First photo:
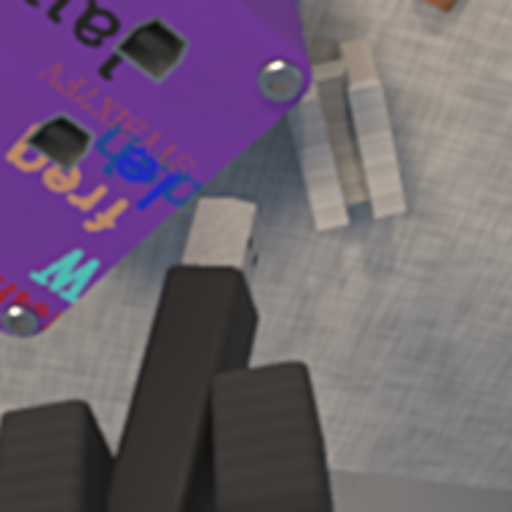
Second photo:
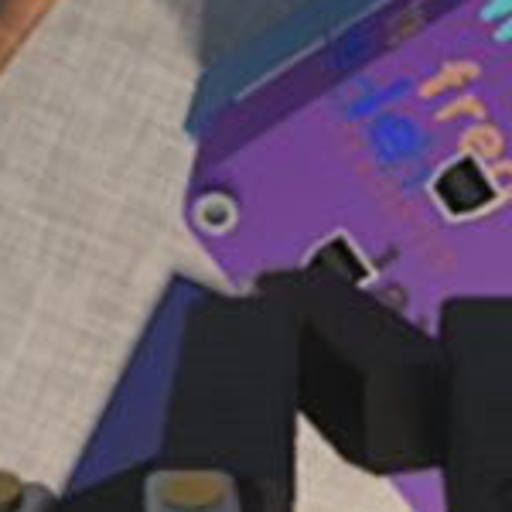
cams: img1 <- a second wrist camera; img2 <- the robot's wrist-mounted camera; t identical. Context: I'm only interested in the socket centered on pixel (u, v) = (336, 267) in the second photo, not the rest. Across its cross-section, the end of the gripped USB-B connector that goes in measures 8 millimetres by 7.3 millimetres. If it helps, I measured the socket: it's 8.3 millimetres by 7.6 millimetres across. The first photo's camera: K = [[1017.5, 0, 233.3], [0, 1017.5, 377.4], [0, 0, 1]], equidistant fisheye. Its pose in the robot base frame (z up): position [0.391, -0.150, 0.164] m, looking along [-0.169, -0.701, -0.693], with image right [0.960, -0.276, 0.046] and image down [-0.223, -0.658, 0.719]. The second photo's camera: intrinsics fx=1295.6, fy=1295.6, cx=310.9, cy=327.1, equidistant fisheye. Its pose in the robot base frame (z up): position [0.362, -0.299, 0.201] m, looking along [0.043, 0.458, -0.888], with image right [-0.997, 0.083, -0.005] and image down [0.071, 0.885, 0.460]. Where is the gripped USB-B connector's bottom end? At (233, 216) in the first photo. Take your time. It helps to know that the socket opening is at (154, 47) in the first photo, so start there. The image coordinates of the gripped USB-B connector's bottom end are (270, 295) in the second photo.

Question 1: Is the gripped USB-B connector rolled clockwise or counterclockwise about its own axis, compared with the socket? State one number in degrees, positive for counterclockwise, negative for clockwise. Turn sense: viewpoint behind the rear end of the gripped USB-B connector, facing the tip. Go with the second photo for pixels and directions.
-34.4
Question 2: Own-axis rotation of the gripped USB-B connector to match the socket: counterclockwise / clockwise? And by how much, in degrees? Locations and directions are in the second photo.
counterclockwise, 34.4°
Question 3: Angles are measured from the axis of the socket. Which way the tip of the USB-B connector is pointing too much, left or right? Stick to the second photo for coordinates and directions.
It points too much to the left.
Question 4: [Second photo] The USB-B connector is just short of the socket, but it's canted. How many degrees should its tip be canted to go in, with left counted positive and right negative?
-16.3°
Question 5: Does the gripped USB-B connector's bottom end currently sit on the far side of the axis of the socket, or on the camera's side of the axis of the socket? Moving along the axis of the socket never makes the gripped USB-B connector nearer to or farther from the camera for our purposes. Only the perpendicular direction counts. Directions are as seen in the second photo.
camera's side
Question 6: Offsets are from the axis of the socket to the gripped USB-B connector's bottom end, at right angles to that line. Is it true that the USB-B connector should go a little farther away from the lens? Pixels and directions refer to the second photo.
Yes
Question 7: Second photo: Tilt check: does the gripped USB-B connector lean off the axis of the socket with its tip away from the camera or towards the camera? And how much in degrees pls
away, 13.1°
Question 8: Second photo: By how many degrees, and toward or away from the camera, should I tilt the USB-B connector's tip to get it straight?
13.1 degrees, toward the camera.
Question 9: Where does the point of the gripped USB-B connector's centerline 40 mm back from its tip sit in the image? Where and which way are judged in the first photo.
(164, 496)
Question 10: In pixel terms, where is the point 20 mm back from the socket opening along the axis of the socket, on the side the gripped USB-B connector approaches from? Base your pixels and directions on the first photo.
(151, 115)
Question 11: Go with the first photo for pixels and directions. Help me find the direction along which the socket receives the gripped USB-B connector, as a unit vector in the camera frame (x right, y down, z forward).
[-0.05, -0.72, 0.69]
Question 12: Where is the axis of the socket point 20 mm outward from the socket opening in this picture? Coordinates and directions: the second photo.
(337, 329)
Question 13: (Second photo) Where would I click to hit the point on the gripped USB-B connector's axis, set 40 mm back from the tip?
(376, 388)
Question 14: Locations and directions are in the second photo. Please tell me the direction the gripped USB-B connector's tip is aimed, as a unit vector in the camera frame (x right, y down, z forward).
[-0.28, -0.24, 0.93]
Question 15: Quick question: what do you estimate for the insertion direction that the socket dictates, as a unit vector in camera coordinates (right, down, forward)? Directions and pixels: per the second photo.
[0.01, -0.46, 0.89]
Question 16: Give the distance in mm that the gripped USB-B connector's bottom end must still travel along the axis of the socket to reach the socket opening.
31.7 mm
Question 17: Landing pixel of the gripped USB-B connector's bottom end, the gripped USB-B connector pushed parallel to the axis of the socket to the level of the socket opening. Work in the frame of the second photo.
(277, 200)
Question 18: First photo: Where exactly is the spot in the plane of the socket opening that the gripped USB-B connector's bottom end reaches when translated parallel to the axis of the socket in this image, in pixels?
(224, 95)
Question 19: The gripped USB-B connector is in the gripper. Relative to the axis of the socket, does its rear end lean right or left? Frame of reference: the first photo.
left
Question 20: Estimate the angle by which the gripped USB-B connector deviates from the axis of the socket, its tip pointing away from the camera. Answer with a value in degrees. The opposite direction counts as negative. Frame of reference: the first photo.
-15.8
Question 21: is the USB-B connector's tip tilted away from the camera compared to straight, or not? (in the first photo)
no
